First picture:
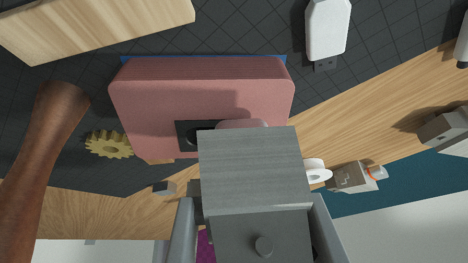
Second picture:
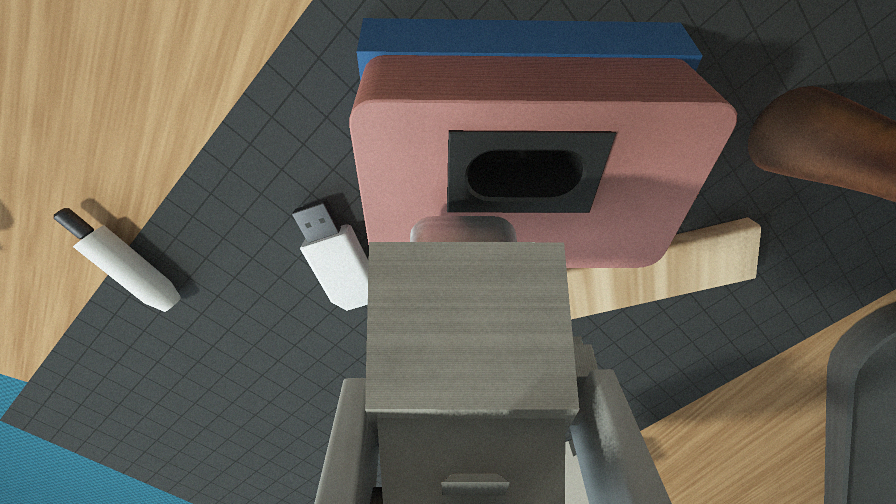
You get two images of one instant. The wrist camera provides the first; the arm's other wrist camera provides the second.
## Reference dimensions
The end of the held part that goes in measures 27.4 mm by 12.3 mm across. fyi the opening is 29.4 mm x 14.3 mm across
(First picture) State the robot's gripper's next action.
Move the held part 16 mm left and 12 mm away from the camera. Then slide it straight in.
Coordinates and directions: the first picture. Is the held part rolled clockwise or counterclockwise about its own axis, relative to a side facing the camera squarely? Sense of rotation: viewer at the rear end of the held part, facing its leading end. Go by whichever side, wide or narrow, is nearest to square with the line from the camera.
clockwise
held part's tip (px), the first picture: [241, 127]
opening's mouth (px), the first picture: [212, 137]
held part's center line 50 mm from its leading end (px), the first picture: [255, 220]
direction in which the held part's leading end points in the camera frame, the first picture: [-0.08, -0.65, 0.76]
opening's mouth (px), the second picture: [525, 176]
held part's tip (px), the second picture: [462, 232]
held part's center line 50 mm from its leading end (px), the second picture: [469, 425]
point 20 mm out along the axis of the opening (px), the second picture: [539, 230]
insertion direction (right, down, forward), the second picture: [-0.02, -0.71, 0.70]
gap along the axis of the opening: 7 mm
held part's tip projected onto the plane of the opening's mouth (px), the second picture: [461, 215]
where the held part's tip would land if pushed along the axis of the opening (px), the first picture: [240, 119]
